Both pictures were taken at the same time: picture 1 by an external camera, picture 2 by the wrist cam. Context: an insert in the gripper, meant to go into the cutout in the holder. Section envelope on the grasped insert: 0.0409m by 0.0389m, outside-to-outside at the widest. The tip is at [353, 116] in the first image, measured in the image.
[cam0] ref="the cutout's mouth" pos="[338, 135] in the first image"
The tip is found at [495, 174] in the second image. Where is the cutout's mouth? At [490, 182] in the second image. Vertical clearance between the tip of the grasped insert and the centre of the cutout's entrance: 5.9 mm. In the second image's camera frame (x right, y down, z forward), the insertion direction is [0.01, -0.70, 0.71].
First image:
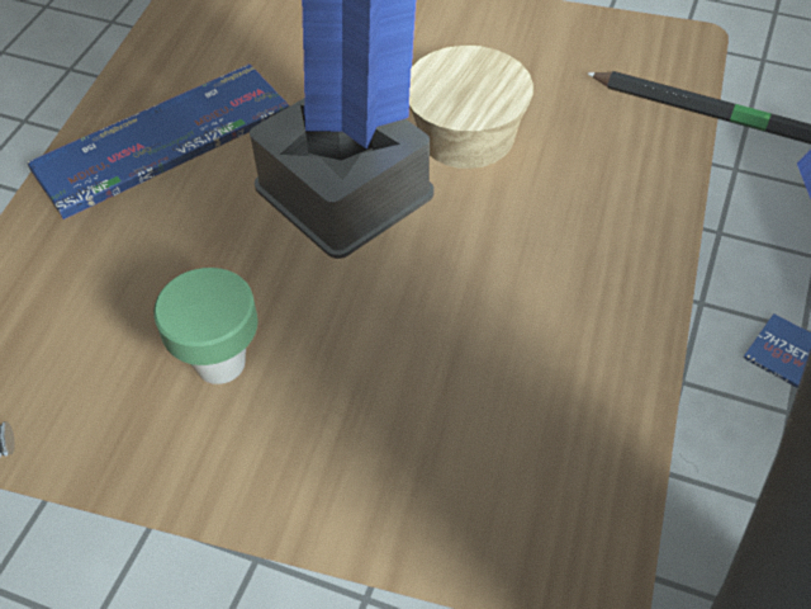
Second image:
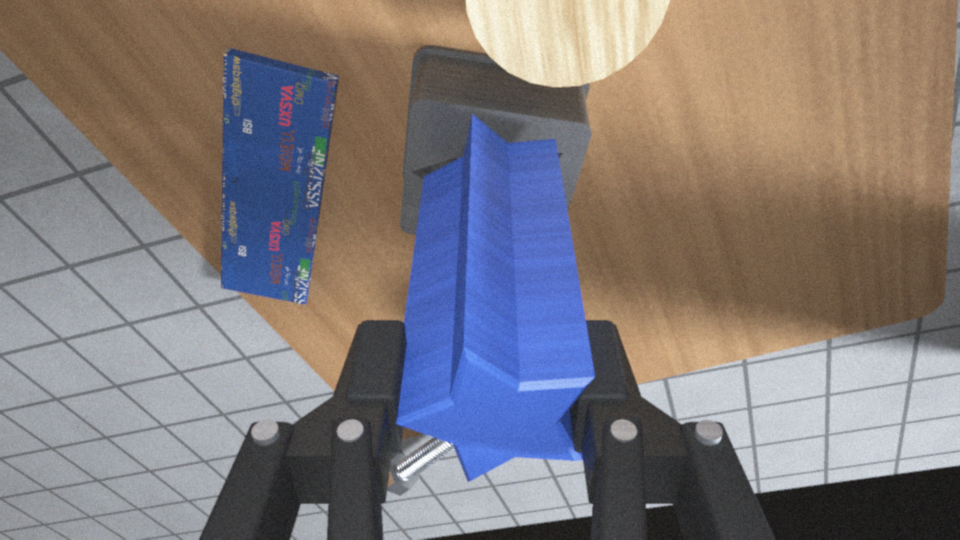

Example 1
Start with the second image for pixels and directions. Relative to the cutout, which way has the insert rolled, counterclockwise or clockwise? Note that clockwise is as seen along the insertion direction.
counterclockwise

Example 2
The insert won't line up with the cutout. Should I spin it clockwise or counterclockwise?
Spin it 9° clockwise.

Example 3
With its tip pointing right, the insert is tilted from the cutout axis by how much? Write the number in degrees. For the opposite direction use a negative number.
-1

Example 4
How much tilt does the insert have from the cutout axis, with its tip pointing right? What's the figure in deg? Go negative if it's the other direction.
-1

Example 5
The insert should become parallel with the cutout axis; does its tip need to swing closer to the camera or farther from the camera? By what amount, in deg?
closer, 5 degrees

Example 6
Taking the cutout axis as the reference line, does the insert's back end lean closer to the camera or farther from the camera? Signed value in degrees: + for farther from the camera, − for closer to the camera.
-5

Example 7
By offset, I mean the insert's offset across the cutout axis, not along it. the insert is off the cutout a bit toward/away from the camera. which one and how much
toward, 7.5 mm

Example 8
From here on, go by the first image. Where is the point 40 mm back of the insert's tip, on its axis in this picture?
[354, 28]

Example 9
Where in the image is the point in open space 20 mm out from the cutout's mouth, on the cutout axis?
[335, 96]

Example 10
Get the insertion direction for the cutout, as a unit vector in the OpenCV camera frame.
[0.02, 0.61, 0.79]

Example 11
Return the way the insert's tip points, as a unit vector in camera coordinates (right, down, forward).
[-0.05, 0.66, 0.75]

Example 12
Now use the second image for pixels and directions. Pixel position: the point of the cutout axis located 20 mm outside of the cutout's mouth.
[489, 223]

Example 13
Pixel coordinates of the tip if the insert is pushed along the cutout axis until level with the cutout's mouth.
[495, 163]

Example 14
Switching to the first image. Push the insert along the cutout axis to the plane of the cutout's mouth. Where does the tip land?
[354, 127]
